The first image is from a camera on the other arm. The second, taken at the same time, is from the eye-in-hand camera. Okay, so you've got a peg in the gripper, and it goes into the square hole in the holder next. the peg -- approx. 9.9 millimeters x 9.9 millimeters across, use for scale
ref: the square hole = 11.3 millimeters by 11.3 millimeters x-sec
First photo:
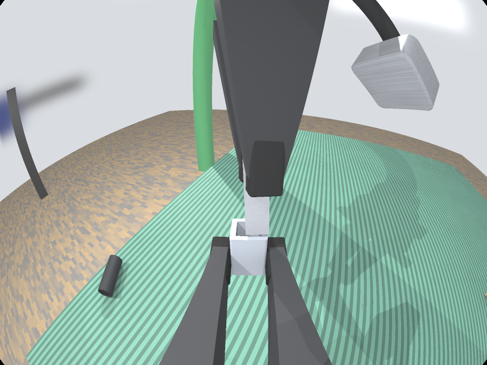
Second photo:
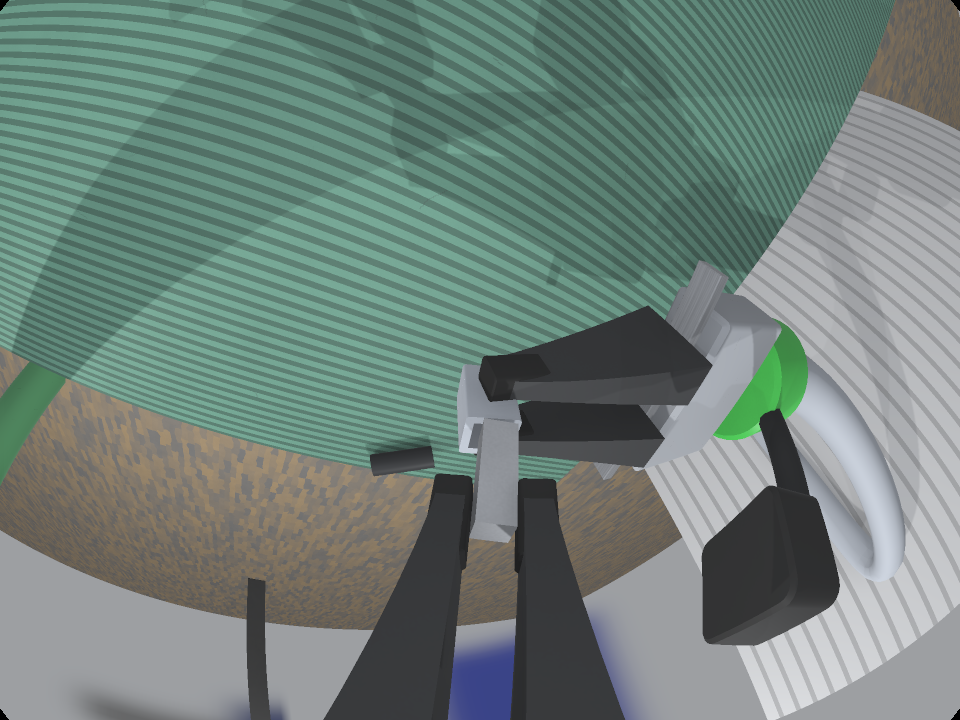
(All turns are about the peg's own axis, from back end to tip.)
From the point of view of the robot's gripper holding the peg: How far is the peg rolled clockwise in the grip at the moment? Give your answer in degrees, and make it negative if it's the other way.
10
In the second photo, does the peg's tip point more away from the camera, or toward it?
Away
